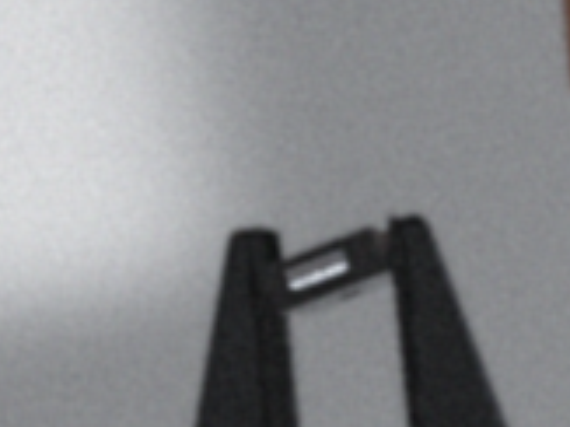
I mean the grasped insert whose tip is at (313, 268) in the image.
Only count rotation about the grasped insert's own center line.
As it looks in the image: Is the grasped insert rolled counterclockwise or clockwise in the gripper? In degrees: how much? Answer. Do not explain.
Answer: Counterclockwise, 16.9 degrees
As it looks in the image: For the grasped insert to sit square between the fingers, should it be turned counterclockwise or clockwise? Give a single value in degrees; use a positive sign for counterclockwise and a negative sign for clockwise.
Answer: -16.9
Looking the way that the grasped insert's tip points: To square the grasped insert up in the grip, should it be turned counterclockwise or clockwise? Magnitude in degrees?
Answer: Counterclockwise, 16.9 degrees
